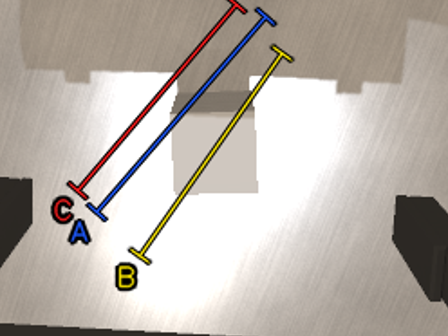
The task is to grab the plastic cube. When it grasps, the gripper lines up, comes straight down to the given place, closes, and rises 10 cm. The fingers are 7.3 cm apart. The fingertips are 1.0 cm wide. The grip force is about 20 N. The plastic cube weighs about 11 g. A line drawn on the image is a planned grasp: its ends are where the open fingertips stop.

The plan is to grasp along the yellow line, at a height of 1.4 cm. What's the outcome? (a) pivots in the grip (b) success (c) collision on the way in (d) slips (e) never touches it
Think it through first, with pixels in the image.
Open fingertips: (139, 255) and (282, 53)
Way in: clear.
The fingers overlap it by 0.9 cm from their tips.
Width at the pads: 3.1 cm
Once gripped, the pads press on it head-on.
Weight: about 11 g
Center of mass: (214, 139), 0.1 cm horizontally from the middle of where it's gripped
The pads can hold that.
Answer: b
